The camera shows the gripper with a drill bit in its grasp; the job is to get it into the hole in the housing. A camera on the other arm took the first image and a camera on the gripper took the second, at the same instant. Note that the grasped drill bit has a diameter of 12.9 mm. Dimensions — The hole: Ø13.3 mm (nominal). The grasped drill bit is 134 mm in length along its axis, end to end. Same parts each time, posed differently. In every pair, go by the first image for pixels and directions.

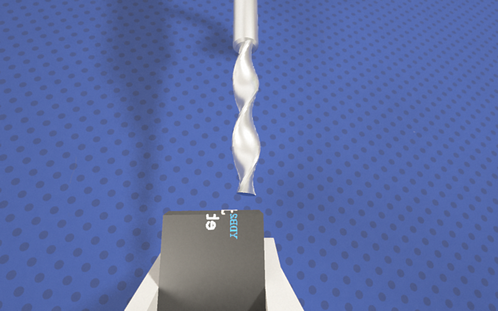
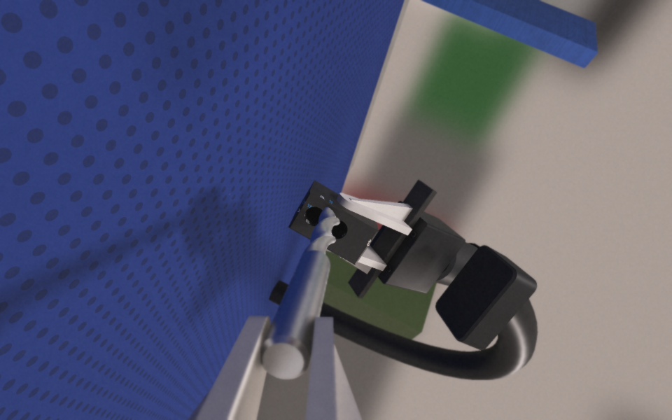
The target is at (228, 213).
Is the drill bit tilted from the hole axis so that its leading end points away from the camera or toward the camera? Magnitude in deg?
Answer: Toward, 3°
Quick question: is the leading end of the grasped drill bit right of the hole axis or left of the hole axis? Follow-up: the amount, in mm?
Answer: Right, 7.5 mm
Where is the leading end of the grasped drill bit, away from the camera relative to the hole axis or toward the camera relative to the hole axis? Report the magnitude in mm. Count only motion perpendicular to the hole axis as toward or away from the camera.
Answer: Toward, 8.1 mm
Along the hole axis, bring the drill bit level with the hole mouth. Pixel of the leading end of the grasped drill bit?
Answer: (246, 212)

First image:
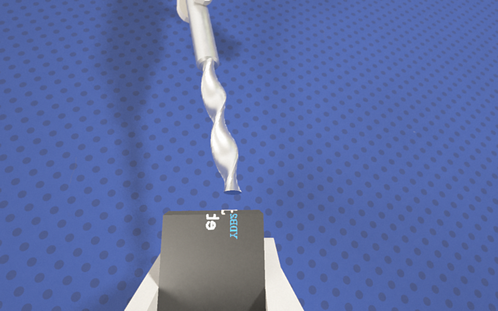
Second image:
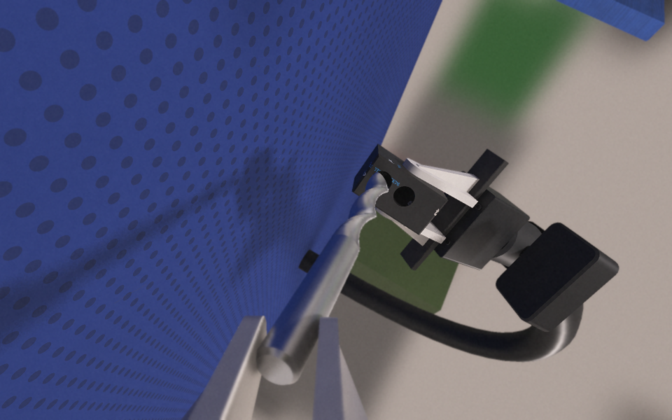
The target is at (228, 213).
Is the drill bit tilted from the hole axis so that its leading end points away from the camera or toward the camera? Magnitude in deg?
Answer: Toward, 8°
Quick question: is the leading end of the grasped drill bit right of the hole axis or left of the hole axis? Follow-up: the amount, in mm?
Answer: Right, 1.8 mm
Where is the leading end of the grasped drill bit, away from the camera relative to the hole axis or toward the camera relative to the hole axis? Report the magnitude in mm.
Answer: Away, 1.6 mm
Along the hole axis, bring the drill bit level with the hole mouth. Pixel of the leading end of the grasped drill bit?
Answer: (232, 213)
